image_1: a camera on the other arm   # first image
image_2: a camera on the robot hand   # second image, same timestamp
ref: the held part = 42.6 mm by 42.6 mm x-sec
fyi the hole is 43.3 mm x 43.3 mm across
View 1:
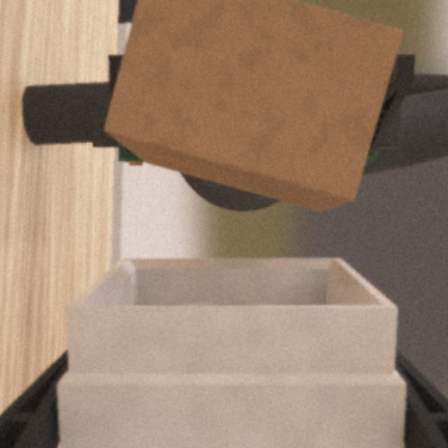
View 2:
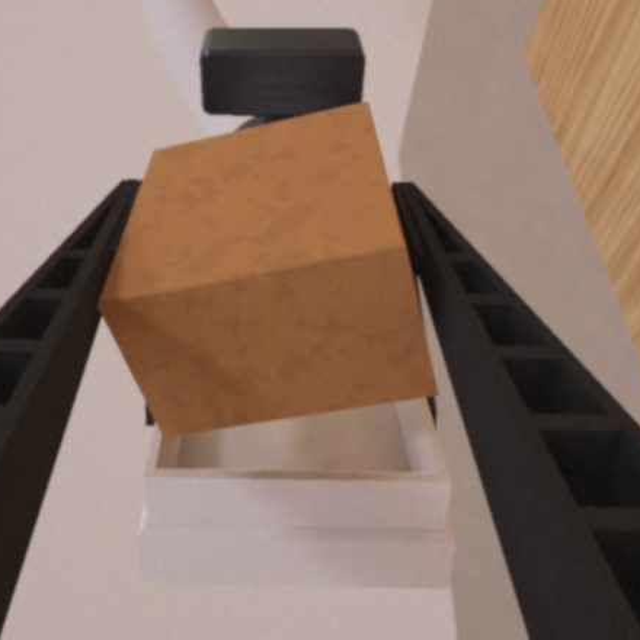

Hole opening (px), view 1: [231, 277]
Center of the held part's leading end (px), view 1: [231, 178]
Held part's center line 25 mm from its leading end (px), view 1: [266, 54]
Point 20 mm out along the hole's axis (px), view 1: [231, 171]
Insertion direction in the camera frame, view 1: [0.00, 0.98, 0.18]
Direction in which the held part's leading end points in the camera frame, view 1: [-0.27, 0.96, 0.07]
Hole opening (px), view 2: [291, 370]
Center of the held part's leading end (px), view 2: [295, 315]
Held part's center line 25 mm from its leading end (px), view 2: [257, 203]
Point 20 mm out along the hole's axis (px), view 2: [293, 285]
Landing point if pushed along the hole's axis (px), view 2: [293, 397]
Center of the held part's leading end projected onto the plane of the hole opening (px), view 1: [231, 271]
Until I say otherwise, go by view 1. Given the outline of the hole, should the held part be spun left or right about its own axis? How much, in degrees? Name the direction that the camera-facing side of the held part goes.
Right, 2°
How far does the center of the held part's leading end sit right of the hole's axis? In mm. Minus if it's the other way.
0.0
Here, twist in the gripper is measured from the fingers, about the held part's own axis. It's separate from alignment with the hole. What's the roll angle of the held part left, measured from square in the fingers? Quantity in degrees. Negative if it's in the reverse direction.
+1
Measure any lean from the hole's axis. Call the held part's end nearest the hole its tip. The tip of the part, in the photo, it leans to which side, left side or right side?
left
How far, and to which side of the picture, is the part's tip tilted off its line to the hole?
16° to the left
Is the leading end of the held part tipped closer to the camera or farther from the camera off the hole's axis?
Closer
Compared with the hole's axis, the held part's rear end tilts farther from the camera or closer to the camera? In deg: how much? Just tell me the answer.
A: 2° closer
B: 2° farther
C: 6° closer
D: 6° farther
D
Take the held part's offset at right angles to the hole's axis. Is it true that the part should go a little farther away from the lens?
No
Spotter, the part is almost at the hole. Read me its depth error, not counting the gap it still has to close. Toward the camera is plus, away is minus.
-7.2 mm
